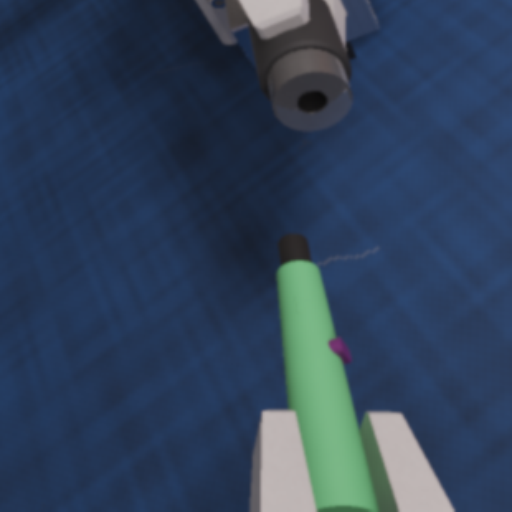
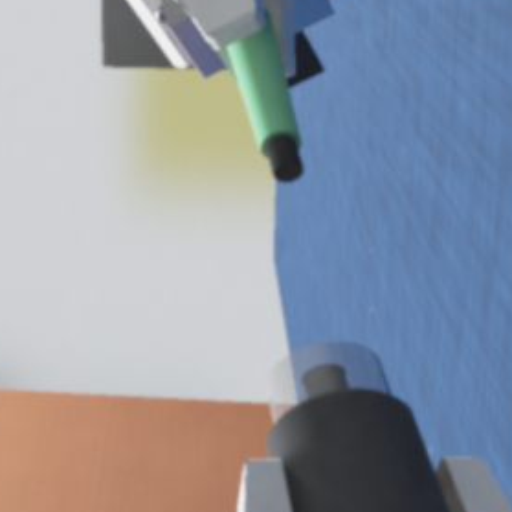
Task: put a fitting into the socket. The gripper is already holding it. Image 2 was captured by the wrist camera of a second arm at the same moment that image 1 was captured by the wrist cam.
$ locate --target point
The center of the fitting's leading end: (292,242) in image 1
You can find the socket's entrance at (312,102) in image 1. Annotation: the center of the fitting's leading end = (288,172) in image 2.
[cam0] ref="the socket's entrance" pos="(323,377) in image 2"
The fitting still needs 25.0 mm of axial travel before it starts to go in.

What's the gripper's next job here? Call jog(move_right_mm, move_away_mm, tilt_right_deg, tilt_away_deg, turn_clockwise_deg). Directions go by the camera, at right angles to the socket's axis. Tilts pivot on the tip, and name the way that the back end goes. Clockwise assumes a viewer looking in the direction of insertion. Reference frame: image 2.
jog(-3.4, 8.2, -2, 2, 0)

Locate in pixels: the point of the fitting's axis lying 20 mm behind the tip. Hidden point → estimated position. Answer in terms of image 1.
(316,381)

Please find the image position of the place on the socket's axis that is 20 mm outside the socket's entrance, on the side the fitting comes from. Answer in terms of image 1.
(338,193)

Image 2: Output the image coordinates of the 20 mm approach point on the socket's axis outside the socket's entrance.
(285,243)

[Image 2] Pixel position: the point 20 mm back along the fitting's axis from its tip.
(262,78)

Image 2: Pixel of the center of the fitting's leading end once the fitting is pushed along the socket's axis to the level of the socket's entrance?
(340,331)

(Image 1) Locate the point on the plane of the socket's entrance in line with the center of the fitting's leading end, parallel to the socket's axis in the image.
(268,122)
